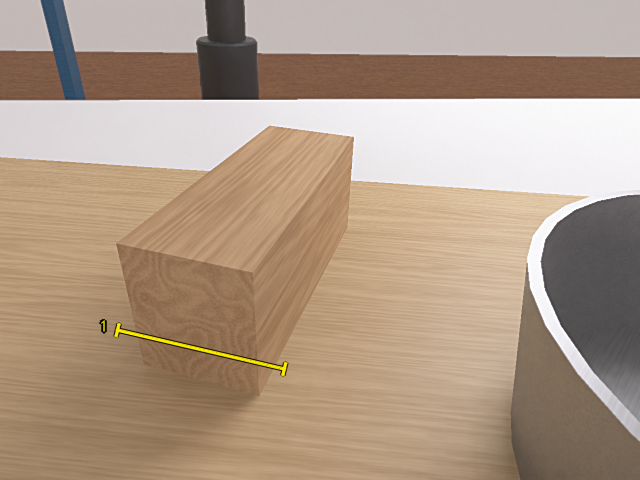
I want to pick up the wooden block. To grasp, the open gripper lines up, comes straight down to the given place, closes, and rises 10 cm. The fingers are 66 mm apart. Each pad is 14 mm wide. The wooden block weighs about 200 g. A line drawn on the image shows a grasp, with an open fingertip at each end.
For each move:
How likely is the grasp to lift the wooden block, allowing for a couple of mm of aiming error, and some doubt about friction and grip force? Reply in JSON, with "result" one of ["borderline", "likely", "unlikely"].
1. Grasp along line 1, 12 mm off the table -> {"result": "likely"}
